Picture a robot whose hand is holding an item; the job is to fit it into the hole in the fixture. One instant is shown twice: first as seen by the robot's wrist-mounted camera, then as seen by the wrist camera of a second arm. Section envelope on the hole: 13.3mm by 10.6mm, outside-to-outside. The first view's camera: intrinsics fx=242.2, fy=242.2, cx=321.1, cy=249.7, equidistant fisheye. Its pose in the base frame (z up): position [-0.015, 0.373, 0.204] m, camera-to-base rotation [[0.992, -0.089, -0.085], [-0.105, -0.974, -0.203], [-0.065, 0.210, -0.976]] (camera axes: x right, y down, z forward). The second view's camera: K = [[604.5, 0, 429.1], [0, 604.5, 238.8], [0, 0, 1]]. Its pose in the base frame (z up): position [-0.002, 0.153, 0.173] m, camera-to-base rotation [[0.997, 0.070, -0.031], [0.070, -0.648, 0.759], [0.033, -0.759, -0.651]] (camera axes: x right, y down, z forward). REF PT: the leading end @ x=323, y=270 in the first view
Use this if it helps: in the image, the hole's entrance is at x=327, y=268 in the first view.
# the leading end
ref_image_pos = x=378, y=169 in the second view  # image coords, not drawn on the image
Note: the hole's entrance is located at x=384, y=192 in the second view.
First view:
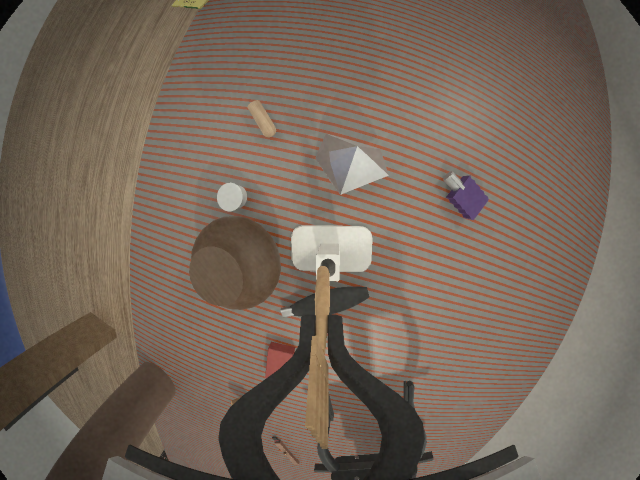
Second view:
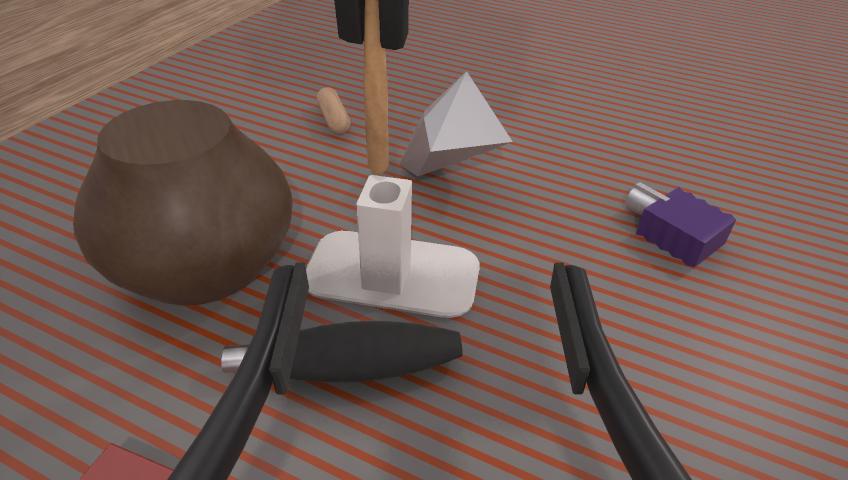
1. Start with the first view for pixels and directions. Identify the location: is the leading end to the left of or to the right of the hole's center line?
Left

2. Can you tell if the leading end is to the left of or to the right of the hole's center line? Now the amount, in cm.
Left, 0.27 cm

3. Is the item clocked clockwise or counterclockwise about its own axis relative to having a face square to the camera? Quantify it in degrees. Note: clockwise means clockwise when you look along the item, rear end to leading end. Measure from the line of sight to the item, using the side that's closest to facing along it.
Counterclockwise, 16°

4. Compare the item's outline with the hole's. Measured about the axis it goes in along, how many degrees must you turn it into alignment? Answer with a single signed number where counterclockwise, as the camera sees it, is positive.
-14 degrees

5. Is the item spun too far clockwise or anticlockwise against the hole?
anticlockwise
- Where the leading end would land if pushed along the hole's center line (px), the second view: x=378, y=189
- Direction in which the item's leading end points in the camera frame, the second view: [-0.04, 0.63, 0.78]

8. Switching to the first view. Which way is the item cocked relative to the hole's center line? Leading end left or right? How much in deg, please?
Left, 4°

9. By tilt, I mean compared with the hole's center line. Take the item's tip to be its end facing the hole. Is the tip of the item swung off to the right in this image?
No.
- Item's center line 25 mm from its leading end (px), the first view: x=322, y=290
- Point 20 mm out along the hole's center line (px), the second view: x=384, y=144
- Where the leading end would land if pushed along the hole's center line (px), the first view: x=324, y=266

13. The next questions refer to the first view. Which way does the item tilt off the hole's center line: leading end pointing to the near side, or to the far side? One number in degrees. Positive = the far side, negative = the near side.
-10
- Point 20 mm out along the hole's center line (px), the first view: x=326, y=277
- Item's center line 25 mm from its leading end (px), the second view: x=376, y=112

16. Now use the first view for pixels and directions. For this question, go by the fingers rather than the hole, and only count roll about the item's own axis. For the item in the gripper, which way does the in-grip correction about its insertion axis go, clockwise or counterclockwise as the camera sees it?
clockwise

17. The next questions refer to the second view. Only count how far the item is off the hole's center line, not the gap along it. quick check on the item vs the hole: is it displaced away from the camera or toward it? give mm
away from the camera, 1.8 mm
